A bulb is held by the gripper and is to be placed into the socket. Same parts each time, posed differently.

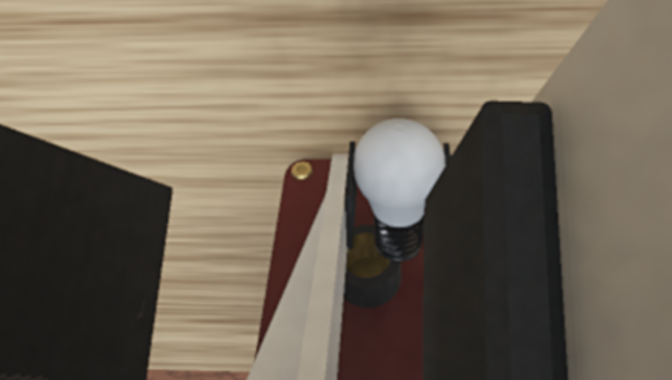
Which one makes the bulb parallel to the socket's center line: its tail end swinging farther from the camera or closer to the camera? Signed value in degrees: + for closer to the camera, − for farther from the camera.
+12
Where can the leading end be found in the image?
[398, 244]

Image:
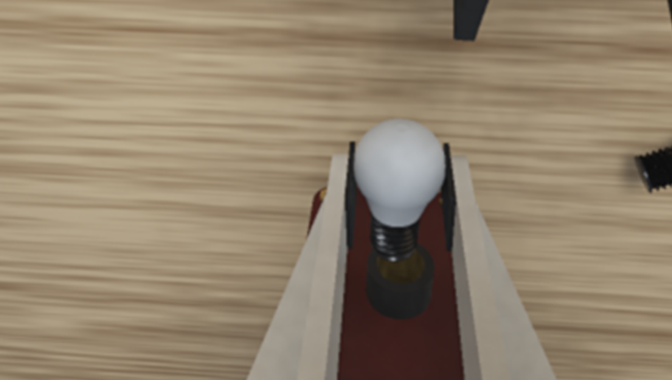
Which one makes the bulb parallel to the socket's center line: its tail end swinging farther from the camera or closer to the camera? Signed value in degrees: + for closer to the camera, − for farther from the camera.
0
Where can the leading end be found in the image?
[393, 243]

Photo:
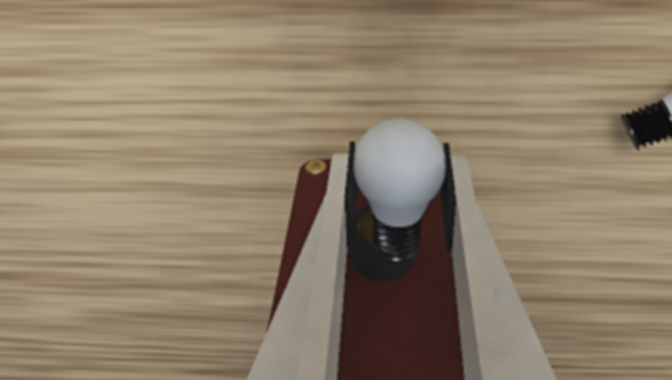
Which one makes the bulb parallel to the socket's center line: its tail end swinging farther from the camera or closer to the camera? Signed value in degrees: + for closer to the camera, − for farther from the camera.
0
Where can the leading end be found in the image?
[396, 244]

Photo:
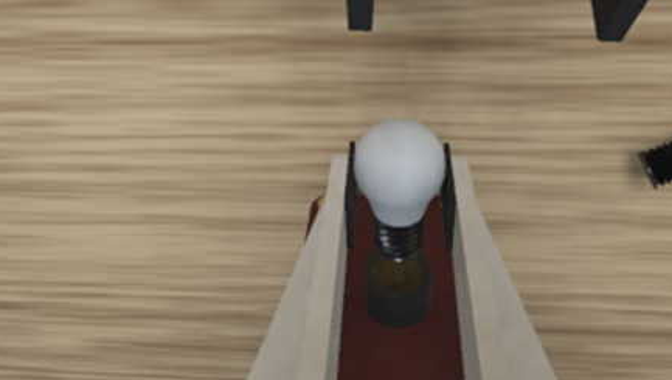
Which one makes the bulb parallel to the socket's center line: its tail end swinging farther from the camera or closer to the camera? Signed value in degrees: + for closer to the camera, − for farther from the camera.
+1
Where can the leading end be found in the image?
[398, 244]
